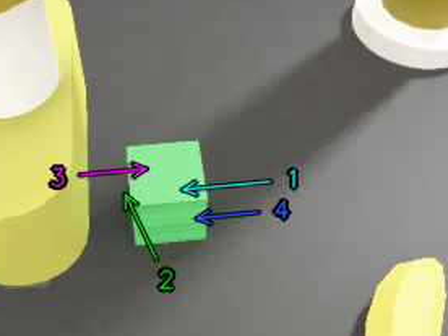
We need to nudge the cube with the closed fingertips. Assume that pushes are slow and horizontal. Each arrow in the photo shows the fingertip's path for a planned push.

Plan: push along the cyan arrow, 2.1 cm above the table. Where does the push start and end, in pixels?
From [270, 181] to [183, 189]

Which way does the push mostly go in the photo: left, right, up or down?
left

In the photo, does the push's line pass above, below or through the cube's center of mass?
Through it

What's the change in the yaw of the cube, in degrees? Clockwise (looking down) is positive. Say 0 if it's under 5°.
0
